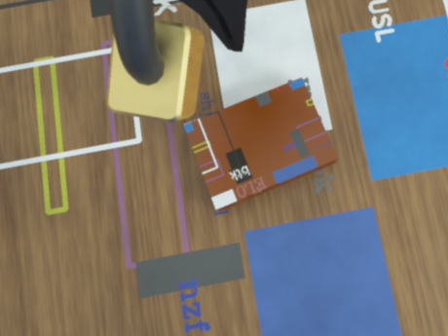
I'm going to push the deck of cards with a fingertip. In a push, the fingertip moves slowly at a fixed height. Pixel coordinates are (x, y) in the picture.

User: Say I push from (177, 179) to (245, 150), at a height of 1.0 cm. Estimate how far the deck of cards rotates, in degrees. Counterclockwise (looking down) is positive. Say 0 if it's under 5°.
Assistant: 0
